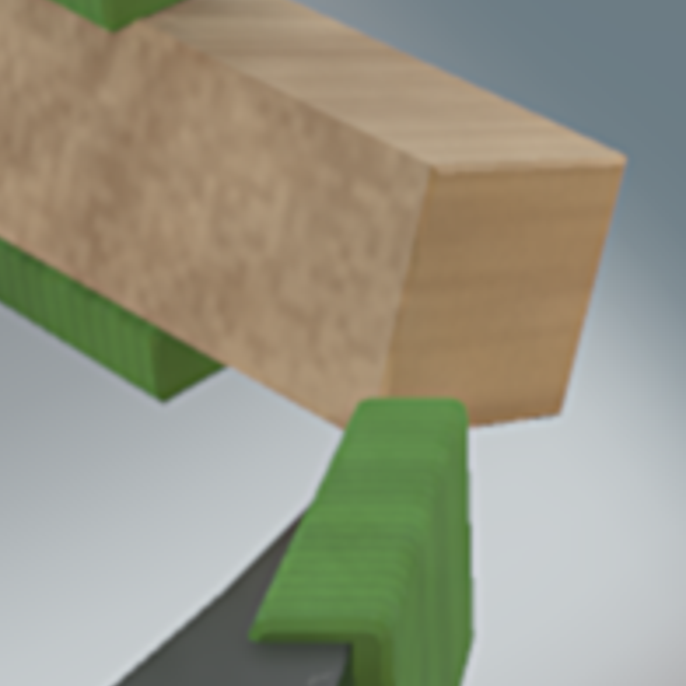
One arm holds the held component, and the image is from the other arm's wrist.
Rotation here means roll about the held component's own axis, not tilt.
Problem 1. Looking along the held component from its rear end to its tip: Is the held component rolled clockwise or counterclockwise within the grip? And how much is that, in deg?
23° counterclockwise

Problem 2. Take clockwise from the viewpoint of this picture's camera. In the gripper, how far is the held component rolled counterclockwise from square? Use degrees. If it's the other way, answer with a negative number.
-23
